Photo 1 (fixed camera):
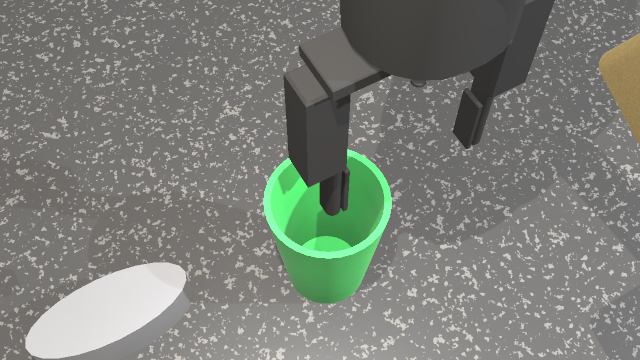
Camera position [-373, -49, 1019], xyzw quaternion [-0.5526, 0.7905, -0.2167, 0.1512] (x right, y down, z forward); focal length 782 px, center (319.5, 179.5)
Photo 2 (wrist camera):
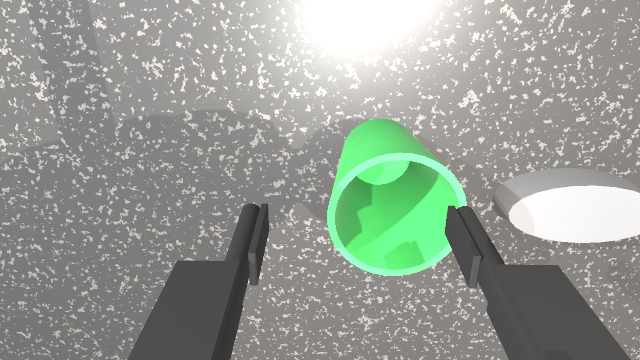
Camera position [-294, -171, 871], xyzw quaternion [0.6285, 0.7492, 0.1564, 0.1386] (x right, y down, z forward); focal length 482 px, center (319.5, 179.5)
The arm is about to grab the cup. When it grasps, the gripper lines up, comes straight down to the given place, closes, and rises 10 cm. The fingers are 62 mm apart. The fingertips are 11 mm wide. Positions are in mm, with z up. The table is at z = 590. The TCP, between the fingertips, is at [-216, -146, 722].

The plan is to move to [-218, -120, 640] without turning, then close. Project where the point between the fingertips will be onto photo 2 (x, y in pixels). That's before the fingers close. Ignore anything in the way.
[398, 144]

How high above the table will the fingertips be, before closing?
50 mm

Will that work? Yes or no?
No

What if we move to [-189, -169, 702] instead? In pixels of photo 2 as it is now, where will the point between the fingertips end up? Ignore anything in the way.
[285, 242]
